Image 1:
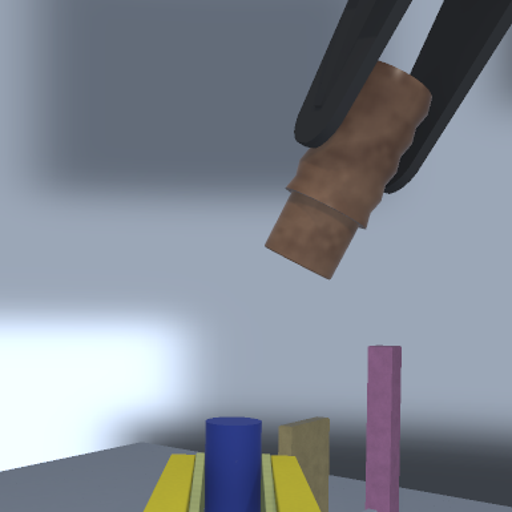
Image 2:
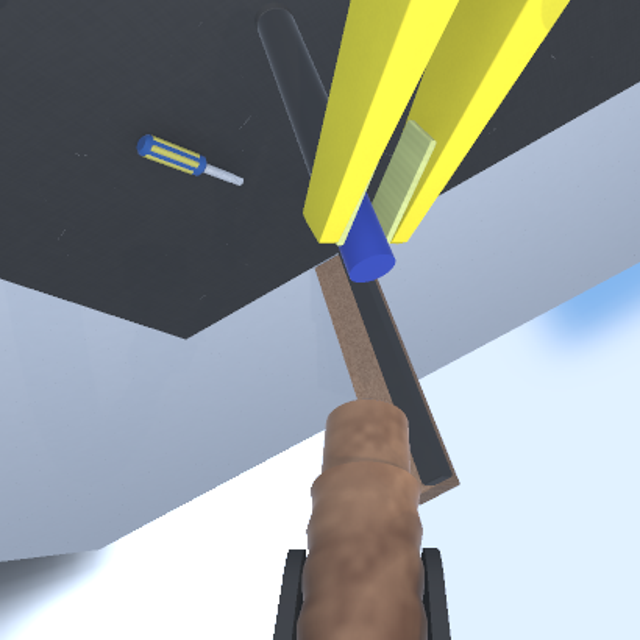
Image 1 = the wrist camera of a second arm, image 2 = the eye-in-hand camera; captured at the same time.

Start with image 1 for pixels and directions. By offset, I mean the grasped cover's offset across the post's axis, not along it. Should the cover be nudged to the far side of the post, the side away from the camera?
No
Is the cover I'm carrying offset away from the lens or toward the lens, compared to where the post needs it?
It's offset away from the lens.
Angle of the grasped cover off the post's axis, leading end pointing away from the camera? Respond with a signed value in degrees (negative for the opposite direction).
7
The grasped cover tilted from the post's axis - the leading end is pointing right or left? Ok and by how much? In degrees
27 degrees left
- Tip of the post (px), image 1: (233, 421)
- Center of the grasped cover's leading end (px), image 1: (296, 263)
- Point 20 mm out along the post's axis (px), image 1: (234, 330)
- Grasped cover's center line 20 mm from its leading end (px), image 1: (339, 182)
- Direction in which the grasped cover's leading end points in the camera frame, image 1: [-0.45, 0.88, 0.16]
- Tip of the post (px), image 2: (372, 268)
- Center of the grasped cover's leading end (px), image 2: (367, 423)
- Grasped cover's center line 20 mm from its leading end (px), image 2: (364, 531)
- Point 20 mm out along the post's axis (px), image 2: (401, 340)
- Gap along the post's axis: 35.3 mm
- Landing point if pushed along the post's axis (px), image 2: (319, 277)
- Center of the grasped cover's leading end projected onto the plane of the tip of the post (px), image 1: (294, 419)
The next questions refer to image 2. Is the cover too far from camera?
No
